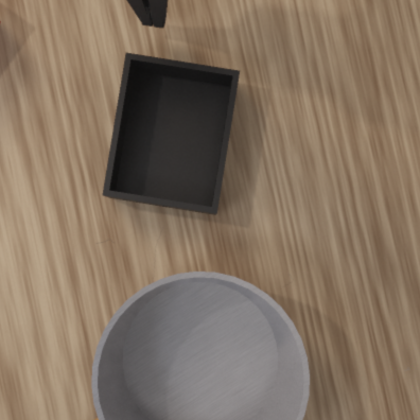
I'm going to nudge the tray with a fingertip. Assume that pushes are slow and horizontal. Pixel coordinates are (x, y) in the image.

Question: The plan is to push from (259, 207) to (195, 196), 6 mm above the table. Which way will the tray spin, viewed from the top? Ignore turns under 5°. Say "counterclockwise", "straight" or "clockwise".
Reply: clockwise
